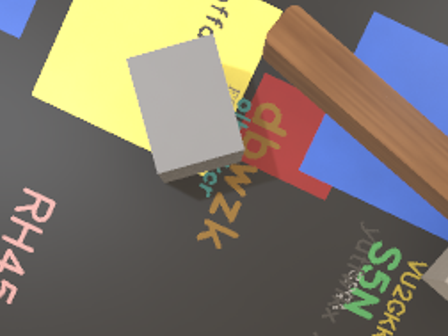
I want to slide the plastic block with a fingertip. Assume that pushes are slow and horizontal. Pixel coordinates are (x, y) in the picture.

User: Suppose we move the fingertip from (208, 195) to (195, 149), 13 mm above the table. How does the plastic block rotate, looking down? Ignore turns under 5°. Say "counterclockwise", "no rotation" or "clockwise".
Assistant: no rotation

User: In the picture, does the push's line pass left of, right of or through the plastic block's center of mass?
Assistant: Through it

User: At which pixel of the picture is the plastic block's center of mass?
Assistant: (187, 113)

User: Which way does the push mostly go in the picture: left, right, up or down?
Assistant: up
